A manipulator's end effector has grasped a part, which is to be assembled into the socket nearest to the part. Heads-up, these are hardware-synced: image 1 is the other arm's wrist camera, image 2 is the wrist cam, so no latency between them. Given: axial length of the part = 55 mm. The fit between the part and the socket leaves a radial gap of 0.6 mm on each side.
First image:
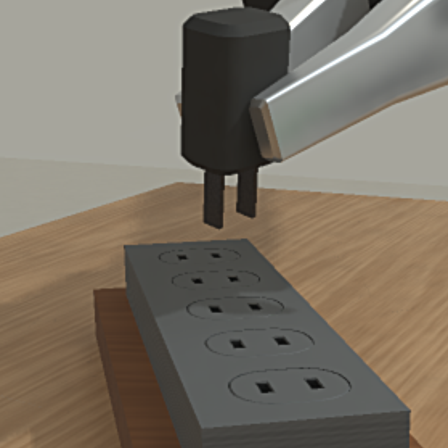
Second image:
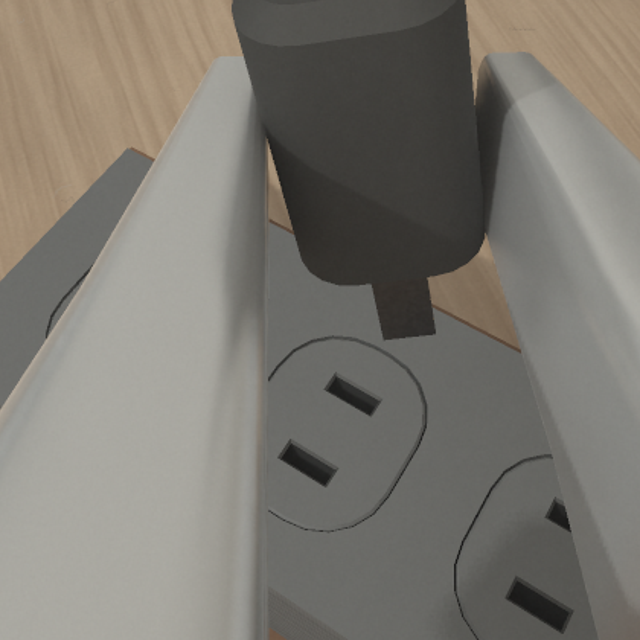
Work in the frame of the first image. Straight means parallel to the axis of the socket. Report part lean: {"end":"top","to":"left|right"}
{"end":"top","to":"right"}
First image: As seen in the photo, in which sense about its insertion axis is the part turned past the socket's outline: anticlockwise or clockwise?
anticlockwise
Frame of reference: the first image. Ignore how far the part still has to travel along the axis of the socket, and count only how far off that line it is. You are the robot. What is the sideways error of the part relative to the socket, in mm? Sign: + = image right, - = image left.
-8 mm
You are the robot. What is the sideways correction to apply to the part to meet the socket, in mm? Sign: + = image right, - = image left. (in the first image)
+8 mm
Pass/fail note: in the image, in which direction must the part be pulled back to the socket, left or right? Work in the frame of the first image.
Right
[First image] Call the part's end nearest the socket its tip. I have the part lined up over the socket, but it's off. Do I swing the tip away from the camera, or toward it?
Toward the camera.
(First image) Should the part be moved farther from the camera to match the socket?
No
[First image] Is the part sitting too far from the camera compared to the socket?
Yes
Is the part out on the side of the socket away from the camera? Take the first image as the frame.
Yes
